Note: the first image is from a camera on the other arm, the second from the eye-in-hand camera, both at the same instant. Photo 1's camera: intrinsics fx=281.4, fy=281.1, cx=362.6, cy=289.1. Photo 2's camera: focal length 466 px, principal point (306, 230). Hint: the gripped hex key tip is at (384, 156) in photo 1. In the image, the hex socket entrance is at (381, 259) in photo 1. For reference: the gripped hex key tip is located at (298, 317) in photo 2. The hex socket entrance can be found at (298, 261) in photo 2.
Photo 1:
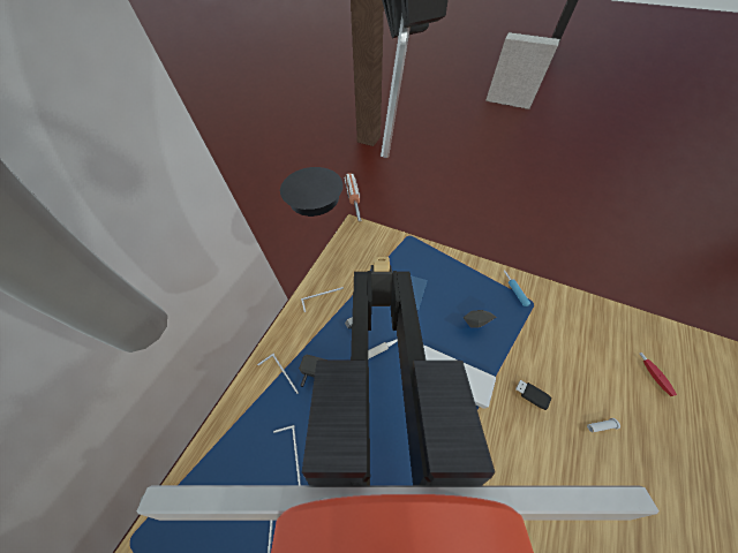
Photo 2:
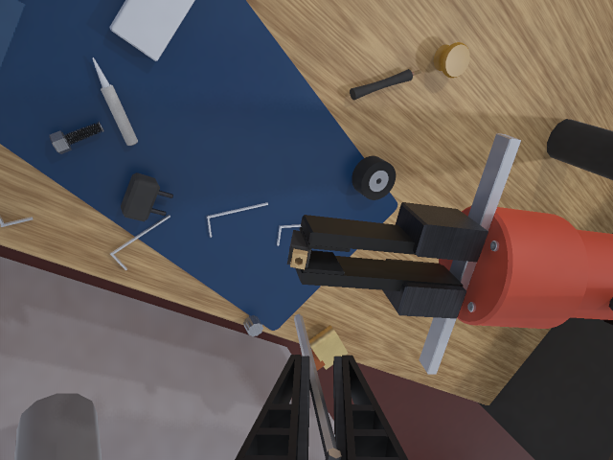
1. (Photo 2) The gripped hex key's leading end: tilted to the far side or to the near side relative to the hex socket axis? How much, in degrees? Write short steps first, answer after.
Leading end at (298, 317)
50 mm back along its center line: (320, 409)
If it were straight, that would be at (288, 425)
The difference has a component of 16.6 px to the near side
At about 3.16 px/mm, that's 16.6 / 3.16 = 5.3 mm
Its back end leans asin(5.3 / 50) = 6° that way, so its leading end points to the far side
So: far side, 6 deg
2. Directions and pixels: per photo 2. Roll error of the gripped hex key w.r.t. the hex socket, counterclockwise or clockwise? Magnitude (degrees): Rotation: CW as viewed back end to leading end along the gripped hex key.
Unclear from this view: probably between 7 deg clockwise and 29 deg counterclockwise. I'd look again from closer, or from another side.
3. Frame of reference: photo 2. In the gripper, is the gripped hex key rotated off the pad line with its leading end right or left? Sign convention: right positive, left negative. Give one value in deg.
-9
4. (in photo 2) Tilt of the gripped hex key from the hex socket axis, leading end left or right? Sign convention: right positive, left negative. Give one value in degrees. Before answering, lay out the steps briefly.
Leading end at (298, 317)
50 mm back along its center line: (320, 409)
If it were straight, that would be at (288, 425)
The difference has a component of 30.4 px right
At about 4.02 px/mm, that's 30.4 / 4.02 = 7.6 mm
Its back end leans asin(7.6 / 50) = 9° that way, so its leading end points left
So: -9
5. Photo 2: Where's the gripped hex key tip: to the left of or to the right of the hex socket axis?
right
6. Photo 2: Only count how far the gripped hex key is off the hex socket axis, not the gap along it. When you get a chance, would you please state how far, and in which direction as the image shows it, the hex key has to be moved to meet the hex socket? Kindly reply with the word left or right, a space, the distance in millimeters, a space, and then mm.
left 2.0 mm
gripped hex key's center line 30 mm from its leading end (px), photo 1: (400, 56)
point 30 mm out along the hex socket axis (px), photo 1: (384, 193)
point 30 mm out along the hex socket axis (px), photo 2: (294, 295)
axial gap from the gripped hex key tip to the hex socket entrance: 44.1 mm
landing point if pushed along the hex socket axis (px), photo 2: (303, 263)
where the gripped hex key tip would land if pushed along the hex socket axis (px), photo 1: (381, 261)
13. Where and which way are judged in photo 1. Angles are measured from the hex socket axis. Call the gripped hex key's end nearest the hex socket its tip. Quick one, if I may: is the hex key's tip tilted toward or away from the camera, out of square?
Away
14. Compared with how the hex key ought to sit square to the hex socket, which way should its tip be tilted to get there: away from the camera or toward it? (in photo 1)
Toward it
